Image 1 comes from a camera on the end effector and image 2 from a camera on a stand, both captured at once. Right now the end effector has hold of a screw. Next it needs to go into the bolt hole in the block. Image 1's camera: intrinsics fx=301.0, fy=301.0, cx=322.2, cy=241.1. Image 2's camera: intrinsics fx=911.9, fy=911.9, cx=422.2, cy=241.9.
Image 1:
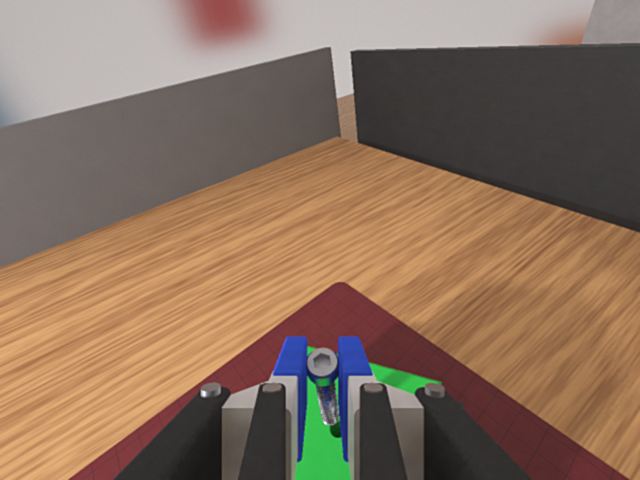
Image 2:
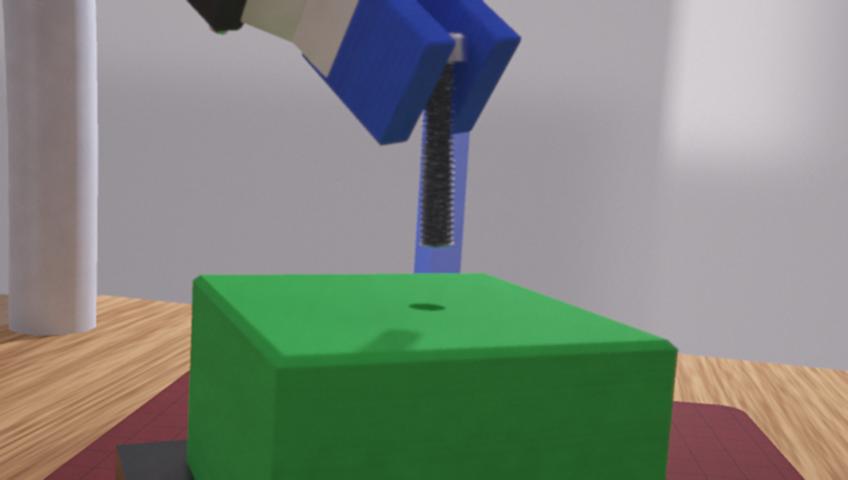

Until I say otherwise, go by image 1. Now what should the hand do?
Tilt the screw's tail end 4° left, pivoting on its tip. Move the screw 2 mm right. Then push it straight in.
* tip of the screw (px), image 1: (330, 416)
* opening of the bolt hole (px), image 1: (338, 428)
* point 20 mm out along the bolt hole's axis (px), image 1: (332, 409)
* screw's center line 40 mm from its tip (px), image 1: (323, 369)
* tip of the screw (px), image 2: (436, 244)
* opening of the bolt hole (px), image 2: (426, 307)
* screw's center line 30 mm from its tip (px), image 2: (438, 108)
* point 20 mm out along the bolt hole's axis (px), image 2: (432, 217)
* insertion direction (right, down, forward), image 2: [-0.06, 0.99, 0.12]
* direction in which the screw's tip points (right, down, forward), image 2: [-0.01, 0.99, 0.17]
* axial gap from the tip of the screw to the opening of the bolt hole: 14 mm
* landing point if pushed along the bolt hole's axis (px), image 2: (432, 306)
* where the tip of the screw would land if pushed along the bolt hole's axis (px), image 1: (334, 428)
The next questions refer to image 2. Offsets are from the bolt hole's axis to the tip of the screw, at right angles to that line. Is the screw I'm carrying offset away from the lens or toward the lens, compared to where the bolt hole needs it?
It's offset away from the lens.
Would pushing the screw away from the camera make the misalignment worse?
Yes
